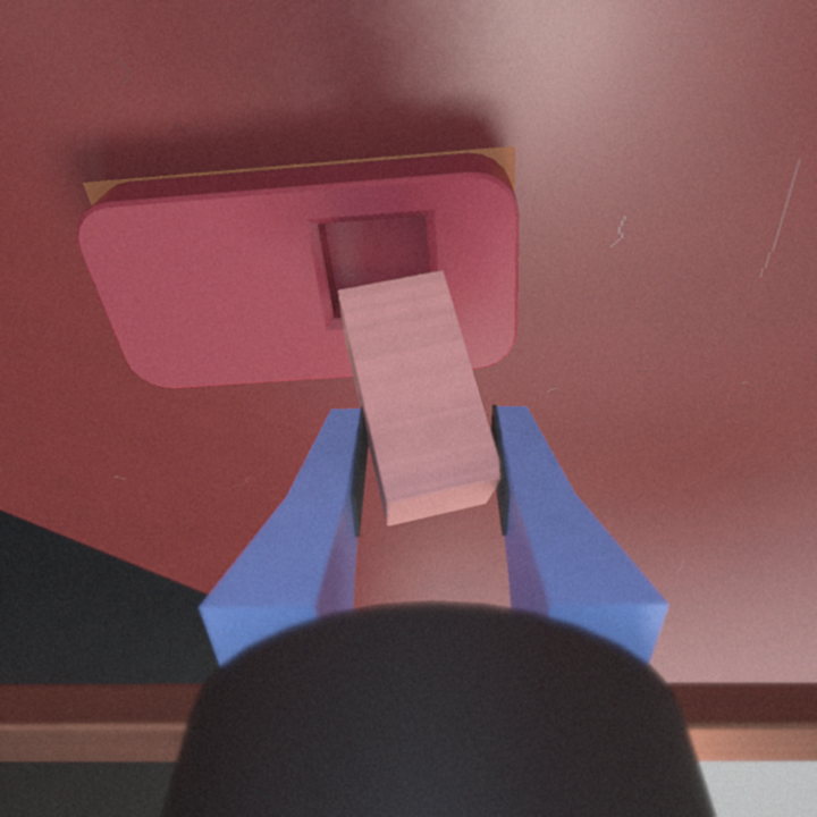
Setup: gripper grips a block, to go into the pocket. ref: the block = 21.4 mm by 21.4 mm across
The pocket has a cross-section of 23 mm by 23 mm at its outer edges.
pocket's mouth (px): (376, 273)
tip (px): (390, 305)
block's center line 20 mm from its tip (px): (412, 390)
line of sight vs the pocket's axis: 26.3 degrees
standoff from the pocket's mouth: 8 mm
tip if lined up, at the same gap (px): (374, 290)
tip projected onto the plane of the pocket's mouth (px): (391, 288)
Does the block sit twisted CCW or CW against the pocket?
It sits twisted 3.2° CW.
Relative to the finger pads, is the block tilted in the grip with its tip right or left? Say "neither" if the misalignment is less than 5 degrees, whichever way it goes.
left
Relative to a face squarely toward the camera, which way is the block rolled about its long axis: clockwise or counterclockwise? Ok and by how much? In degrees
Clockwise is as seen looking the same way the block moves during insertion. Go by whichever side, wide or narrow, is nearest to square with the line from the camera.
7.5 degrees clockwise
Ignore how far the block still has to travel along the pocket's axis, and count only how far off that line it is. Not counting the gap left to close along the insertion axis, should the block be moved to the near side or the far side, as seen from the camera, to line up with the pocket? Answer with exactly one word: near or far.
near
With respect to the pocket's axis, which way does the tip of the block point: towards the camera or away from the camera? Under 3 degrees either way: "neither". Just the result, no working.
towards
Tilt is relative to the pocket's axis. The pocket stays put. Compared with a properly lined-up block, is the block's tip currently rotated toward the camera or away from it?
The tip is rotated 30.9° toward the camera.
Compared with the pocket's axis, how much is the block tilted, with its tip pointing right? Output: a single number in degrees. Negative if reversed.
-17.3
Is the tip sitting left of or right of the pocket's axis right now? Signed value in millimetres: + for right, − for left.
4
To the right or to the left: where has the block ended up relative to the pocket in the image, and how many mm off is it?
To the right, 4 mm
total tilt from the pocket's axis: 35.0 degrees
